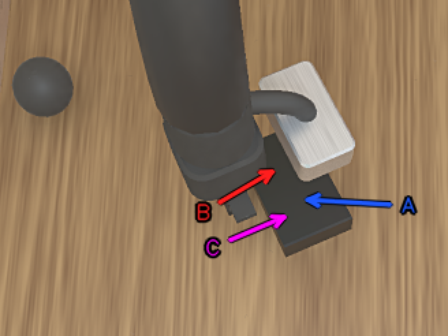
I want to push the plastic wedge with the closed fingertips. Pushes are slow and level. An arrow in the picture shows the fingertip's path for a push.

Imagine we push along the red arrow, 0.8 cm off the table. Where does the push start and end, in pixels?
From (219, 202) to (272, 171)

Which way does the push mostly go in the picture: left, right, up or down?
right

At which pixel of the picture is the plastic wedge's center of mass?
(299, 199)

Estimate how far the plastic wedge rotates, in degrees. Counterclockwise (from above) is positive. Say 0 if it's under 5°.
-21
